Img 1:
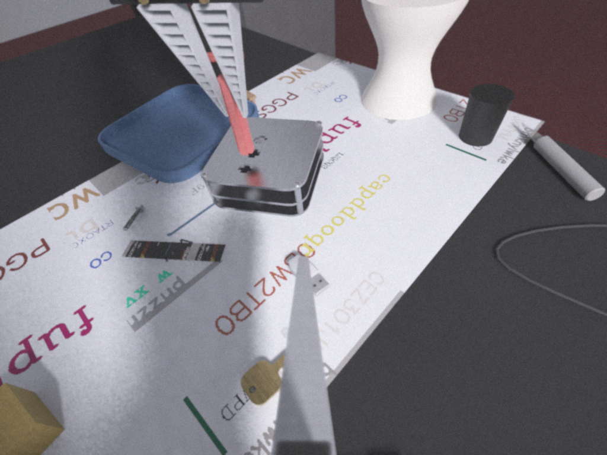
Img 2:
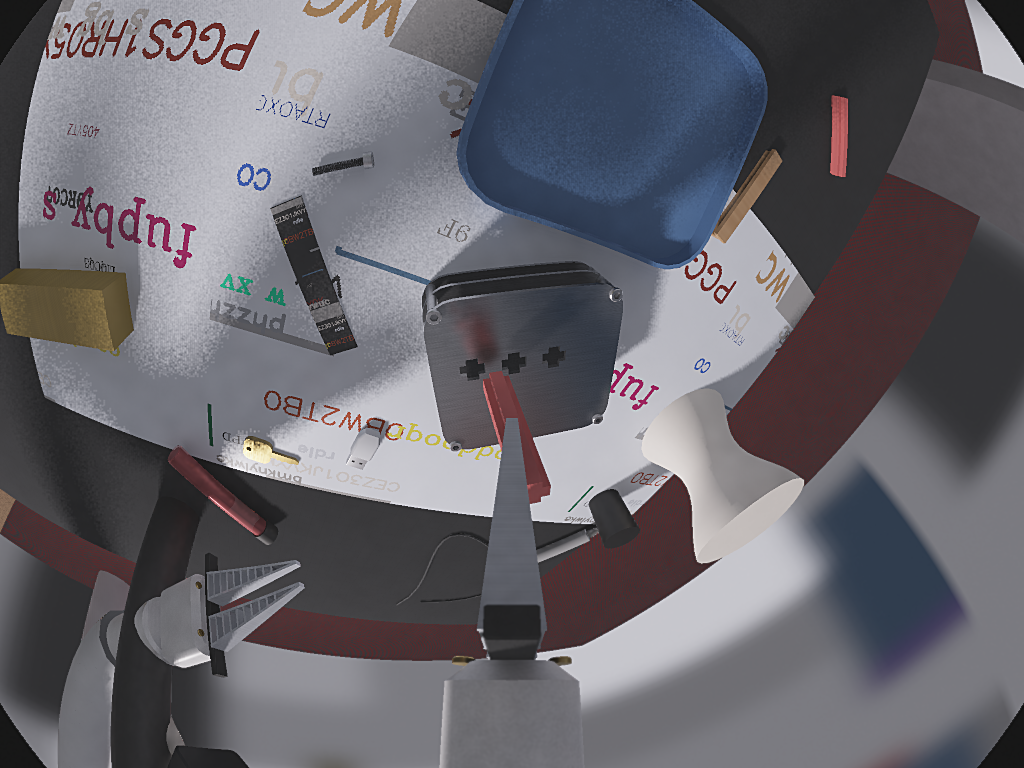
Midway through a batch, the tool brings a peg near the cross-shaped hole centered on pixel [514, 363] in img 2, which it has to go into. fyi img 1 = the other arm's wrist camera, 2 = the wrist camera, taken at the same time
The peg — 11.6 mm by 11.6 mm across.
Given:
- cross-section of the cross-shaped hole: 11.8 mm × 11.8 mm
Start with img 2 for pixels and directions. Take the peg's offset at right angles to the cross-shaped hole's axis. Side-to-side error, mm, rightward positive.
-10.9 mm
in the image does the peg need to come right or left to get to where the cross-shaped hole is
right
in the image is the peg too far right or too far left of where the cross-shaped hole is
too far left
